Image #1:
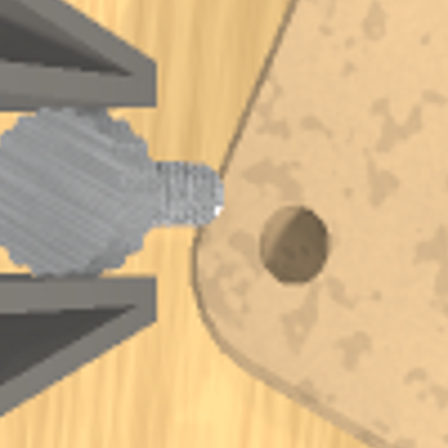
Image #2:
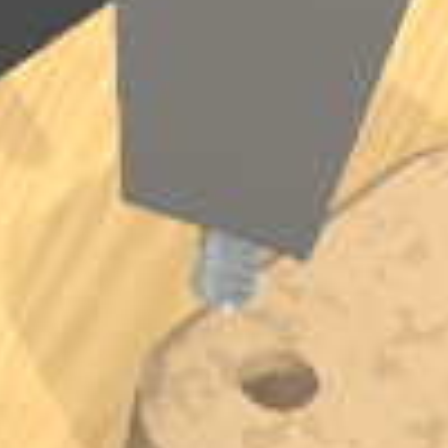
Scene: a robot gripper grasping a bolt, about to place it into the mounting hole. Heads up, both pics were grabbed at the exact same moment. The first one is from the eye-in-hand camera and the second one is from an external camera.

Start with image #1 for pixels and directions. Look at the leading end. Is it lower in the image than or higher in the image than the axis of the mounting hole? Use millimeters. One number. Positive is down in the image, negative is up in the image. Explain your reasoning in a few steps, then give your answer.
Leading end at (198, 194), mounting hole at (293, 245)
Gap along the axis ≈ 4.7 mm
Pushed straight in, it lands at (224, 196)
Its miss has a component of 45.9 px up in the image
Scale that way ≈ 10.73 px/mm
Offset = 45.9 / 10.73 = 4.3 mm
Answer: -4.3
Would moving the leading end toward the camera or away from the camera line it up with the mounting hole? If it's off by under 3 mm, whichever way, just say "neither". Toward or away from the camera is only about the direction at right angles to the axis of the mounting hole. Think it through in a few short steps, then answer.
Image #1: leading end at (198, 194), mounting hole at (293, 245)
Image #2: leading end at (221, 287), mounting hole at (277, 379)
Let g be the gap along the axis, d the offset away from image #1's camera, and s the offset downward in image #1
s ≈ -4.3 mm
In image #1 it looks 8.9 mm out along the axis: 0.48 g + 0.88 d + 0.02 s = 8.9
In image #2 it looks 7.0 mm out along the axis: 0.63 g + 0.1 d - 0.77 s = 7.0
Solving: g = 4.6 mm, d = 7.7 mm
Answer: Toward
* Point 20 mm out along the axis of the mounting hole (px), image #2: (311, 242)
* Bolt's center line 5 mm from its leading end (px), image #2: (229, 254)
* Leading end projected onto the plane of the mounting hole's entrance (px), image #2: (214, 319)
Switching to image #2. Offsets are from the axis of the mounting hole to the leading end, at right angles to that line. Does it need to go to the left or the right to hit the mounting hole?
right
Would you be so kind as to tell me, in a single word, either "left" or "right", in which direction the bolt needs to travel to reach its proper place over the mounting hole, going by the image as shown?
right
